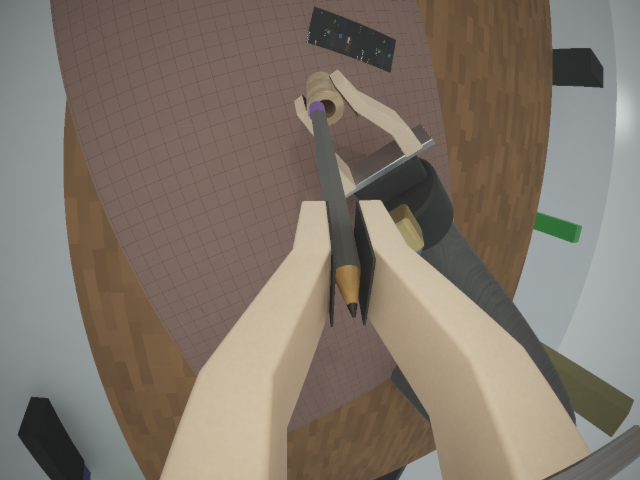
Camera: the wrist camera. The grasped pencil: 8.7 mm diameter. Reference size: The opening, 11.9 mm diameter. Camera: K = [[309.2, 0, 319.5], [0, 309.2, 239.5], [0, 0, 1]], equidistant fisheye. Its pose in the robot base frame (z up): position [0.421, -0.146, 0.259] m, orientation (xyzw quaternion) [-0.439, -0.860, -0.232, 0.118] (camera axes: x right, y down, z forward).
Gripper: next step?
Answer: Tilt the grasped pencil's back end 3° towards the camera, pivoting on its leading end. Shift the grasped pencil 5 mm right and 2 mm away from the camera. Then slide it straight in.

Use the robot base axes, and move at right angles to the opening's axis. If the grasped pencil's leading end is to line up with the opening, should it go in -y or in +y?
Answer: +y

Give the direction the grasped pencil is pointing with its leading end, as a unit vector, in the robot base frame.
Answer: [-0.53, -0.06, -0.85]

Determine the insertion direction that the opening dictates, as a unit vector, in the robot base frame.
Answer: [-0.52, 0.00, -0.85]
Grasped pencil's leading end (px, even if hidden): [316, 107]
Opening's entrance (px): [325, 108]
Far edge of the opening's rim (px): [327, 118]
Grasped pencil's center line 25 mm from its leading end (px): [319, 124]
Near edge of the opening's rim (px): [324, 99]
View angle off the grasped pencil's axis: 21°
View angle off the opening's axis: 18°
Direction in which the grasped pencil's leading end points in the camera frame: [-0.08, -0.71, 0.70]
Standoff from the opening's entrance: 0 mm
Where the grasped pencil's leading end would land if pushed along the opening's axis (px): [316, 107]
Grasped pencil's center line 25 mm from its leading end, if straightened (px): [318, 122]
